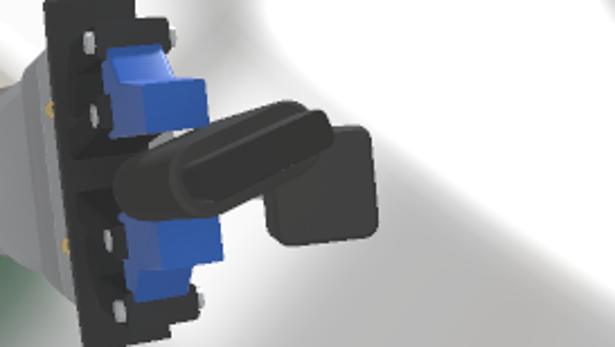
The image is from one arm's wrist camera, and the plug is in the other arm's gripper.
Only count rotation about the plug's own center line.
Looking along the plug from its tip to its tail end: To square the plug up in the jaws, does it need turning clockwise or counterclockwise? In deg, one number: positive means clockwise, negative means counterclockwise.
17
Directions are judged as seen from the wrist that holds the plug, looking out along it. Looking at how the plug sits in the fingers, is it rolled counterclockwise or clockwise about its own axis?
Clockwise
